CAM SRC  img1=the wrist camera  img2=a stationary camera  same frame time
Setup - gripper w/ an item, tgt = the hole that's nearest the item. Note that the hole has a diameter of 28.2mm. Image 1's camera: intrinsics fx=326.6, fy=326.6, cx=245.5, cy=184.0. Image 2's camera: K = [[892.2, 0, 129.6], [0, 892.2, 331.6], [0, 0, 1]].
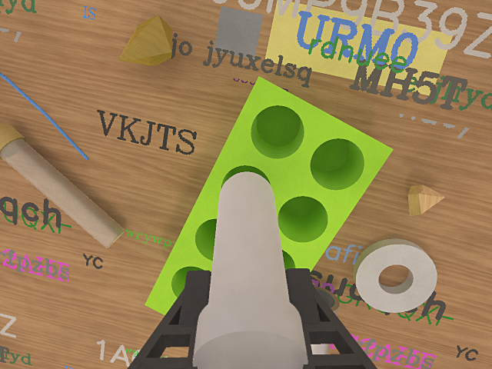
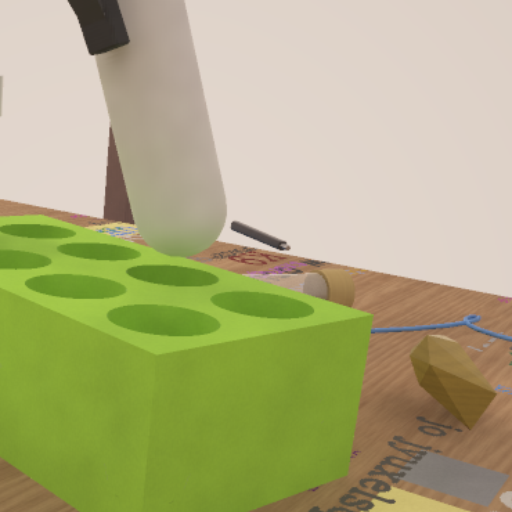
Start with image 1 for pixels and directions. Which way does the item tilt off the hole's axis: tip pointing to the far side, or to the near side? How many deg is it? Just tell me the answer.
Near side, 14°
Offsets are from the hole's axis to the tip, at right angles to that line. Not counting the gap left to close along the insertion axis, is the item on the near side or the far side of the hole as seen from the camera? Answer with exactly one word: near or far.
near
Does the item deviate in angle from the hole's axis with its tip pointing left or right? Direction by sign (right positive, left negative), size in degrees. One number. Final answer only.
-12
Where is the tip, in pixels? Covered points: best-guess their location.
(246, 184)
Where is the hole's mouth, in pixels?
(246, 189)
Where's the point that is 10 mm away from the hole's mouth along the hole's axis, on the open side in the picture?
(244, 195)
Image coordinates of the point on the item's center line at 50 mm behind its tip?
(247, 251)
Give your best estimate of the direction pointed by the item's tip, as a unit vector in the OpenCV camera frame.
[-0.01, -0.54, 0.84]
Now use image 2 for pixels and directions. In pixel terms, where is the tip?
(189, 254)
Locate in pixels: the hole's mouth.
(172, 275)
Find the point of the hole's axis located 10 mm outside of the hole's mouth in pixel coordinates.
(175, 242)
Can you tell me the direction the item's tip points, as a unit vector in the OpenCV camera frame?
[0.23, 0.93, 0.27]
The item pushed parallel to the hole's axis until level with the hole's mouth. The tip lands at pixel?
(187, 278)
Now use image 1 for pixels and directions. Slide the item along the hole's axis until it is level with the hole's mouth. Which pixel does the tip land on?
(247, 181)
